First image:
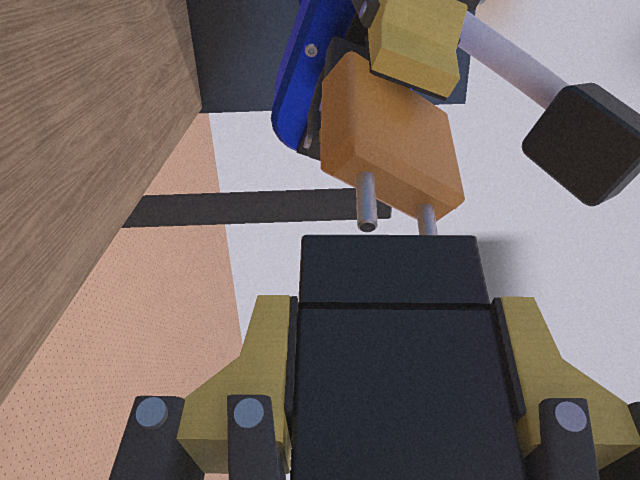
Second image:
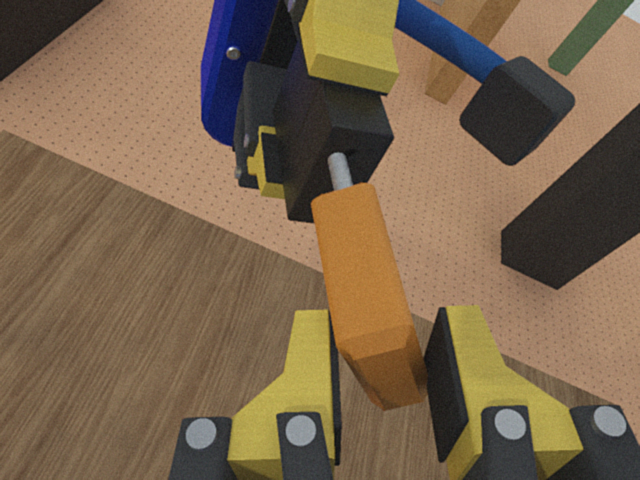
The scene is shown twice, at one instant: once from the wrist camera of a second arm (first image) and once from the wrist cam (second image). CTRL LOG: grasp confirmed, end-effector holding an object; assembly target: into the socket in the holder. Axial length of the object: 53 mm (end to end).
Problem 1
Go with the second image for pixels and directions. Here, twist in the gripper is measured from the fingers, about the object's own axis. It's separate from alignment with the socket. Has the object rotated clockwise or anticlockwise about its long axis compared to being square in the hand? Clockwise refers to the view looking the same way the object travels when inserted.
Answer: Anticlockwise
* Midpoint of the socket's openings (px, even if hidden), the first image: (385, 257)
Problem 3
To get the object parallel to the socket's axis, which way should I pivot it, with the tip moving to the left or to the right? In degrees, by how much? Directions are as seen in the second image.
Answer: 0.0°
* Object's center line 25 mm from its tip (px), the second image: (364, 265)
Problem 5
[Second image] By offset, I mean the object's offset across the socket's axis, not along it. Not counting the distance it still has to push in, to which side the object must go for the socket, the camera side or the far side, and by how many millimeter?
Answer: To the far side, 3 mm.
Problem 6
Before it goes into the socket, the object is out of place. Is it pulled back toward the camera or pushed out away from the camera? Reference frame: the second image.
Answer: Pulled back
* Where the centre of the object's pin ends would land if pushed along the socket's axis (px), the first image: (402, 257)
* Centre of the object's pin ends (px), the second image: (345, 183)
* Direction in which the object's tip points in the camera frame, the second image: [-0.14, -0.80, 0.59]
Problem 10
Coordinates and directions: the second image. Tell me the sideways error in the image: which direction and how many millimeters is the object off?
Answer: Right, 2 mm
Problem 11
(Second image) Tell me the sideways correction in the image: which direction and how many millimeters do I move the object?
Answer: Left, 2 mm
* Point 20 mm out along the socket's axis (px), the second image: (351, 243)
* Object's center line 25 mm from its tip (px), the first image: (393, 163)
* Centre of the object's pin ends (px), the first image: (401, 243)
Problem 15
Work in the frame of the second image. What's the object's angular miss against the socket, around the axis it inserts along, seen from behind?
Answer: 35.8 degrees counterclockwise
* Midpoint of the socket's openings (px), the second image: (337, 182)
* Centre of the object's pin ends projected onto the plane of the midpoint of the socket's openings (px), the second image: (342, 172)
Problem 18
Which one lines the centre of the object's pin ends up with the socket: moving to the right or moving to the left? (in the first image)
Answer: Left
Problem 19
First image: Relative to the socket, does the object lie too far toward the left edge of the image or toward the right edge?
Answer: It lies too far toward the right edge.
